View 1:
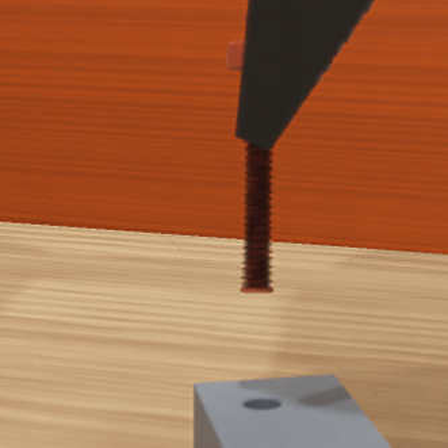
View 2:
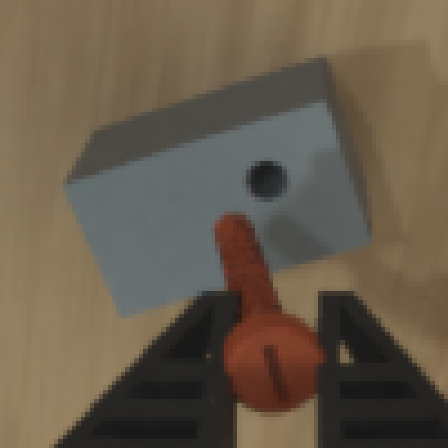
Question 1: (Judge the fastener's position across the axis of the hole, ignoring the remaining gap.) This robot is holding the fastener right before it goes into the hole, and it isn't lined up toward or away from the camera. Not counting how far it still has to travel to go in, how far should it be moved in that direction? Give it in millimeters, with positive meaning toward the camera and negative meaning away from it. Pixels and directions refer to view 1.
-3 mm
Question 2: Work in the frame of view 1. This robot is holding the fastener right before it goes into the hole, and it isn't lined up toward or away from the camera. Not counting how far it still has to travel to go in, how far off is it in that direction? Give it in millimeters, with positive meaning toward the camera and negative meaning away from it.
+3 mm
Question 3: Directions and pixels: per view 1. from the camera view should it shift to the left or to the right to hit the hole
to the right
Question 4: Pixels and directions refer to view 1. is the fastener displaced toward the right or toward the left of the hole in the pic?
toward the left
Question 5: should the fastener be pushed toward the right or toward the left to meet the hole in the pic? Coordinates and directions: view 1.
toward the right
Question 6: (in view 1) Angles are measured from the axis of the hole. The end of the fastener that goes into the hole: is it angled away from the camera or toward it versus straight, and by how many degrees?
Toward the camera, 10.9°
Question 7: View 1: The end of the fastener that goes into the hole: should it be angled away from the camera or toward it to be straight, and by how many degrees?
Away from the camera, 10.9°
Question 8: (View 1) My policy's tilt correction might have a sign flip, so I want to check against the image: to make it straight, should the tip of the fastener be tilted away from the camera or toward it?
The tip should be tilted away from the camera.
